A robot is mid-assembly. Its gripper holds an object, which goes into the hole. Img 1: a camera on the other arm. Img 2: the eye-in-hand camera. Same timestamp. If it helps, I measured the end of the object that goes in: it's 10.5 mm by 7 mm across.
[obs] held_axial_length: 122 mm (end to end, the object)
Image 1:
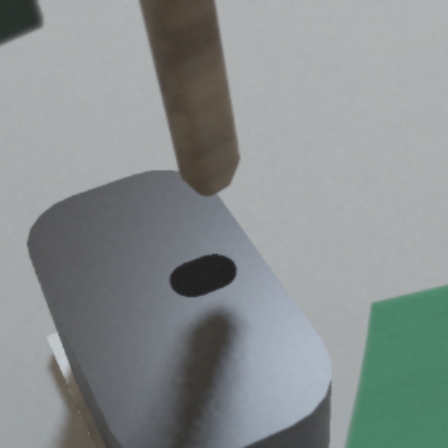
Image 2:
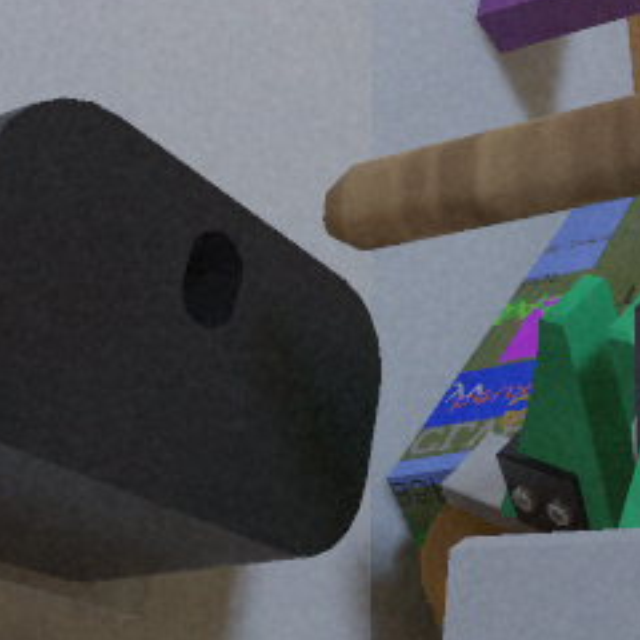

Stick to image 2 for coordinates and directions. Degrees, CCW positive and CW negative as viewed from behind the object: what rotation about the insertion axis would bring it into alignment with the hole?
-12°
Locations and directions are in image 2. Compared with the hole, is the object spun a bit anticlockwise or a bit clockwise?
anticlockwise
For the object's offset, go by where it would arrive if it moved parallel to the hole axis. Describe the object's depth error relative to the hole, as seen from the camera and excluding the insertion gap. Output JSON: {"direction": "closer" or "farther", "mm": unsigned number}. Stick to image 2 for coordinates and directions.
{"direction": "farther", "mm": 2}
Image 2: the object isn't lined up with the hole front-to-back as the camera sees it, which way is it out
back, away from the camera
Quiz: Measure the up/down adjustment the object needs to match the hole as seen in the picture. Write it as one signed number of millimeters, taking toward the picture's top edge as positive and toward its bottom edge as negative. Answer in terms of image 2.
-4 mm
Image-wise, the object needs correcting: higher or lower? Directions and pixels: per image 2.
Lower
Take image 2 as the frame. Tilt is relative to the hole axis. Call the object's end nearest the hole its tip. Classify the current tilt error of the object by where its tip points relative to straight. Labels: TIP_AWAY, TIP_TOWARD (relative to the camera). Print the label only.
TIP_AWAY
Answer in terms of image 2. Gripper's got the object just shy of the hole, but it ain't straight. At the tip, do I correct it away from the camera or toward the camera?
Toward
